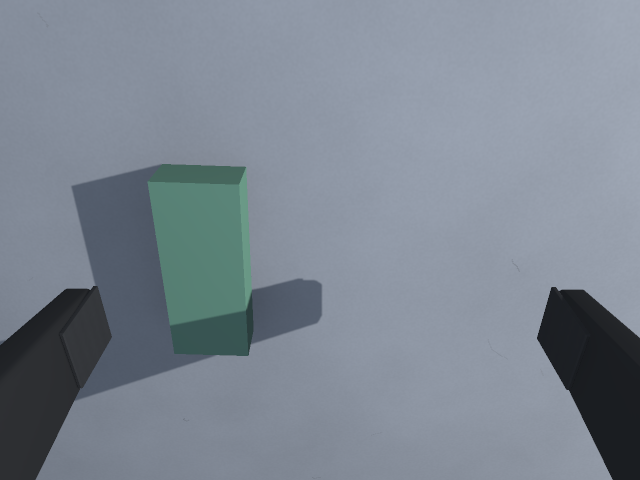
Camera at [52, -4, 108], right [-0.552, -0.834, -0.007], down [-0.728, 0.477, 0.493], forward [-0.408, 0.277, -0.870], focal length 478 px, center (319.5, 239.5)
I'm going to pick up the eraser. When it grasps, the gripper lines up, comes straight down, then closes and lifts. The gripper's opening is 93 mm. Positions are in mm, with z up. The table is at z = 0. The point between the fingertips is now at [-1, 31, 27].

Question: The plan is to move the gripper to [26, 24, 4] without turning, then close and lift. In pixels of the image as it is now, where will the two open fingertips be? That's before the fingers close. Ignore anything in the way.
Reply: [80, 153] and [489, 153]

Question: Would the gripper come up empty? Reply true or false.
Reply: true

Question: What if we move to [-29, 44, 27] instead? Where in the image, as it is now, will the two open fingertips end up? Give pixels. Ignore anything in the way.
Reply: [150, 410] and [532, 412]

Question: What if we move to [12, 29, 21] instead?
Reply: [77, 247] and [516, 248]
